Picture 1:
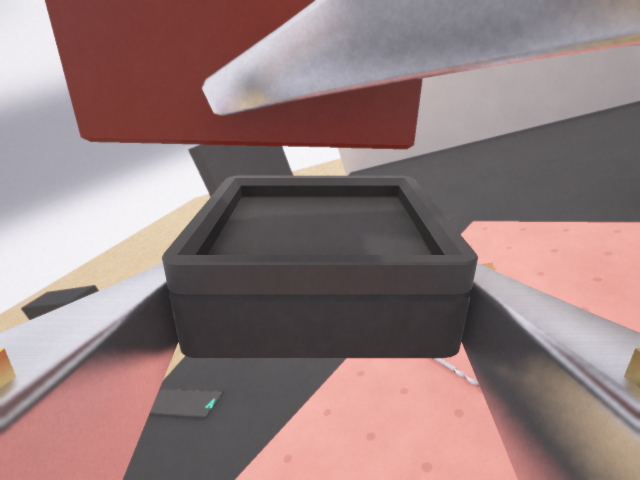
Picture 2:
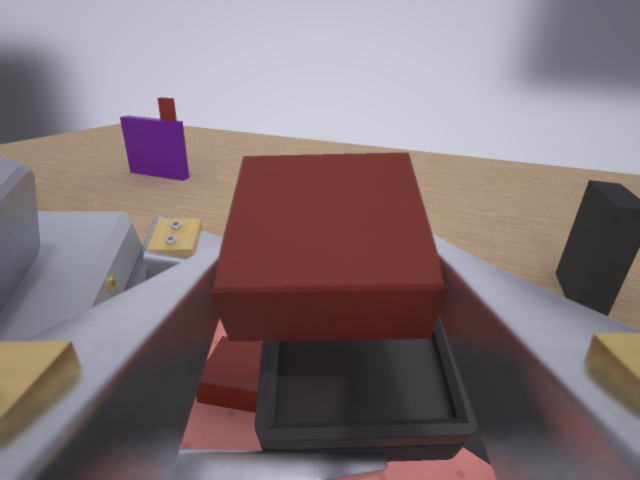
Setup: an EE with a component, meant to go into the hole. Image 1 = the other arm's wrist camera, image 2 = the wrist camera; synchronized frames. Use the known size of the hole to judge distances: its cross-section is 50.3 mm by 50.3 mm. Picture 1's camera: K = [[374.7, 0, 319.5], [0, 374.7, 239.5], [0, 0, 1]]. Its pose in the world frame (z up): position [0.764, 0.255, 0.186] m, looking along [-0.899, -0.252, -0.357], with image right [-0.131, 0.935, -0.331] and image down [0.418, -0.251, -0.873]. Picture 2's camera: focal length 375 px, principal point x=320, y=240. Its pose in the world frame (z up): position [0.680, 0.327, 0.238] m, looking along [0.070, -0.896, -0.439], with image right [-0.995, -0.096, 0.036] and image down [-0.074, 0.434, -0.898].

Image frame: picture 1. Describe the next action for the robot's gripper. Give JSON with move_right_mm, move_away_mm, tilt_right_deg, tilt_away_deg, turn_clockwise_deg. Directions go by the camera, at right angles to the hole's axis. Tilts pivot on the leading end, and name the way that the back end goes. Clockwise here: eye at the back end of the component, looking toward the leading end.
{"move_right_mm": 10.7, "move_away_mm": 8.9, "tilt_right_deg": -1, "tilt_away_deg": 2, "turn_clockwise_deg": -2}
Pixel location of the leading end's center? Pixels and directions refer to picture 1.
x=270, y=120
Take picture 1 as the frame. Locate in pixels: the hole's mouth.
x=320, y=206
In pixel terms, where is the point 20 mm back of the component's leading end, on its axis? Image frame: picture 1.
x=266, y=7
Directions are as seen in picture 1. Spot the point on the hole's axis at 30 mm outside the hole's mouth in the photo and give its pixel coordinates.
x=320, y=78
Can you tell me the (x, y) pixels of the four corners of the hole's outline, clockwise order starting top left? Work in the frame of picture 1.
x=240, y=179, x=399, y=179, x=449, y=250, x=190, y=250
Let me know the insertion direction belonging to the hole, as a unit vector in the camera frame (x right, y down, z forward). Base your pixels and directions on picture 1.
[0.00, 0.91, 0.42]
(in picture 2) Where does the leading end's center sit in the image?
x=327, y=265
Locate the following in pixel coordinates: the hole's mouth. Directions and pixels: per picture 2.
x=358, y=335
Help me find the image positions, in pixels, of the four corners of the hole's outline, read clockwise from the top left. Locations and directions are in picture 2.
x=281, y=274, x=419, y=272, x=459, y=415, x=273, y=420
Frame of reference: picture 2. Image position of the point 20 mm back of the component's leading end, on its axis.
x=326, y=214
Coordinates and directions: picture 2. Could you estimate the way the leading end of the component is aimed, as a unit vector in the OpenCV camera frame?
[0.03, 0.69, 0.73]
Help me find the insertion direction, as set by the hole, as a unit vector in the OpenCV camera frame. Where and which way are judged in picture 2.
[0.00, 0.70, 0.71]
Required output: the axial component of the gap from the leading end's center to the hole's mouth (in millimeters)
22.4 mm
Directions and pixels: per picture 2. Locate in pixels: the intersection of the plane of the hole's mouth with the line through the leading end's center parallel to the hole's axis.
x=326, y=308
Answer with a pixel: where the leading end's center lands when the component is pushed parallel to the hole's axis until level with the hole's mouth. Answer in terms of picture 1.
x=276, y=220
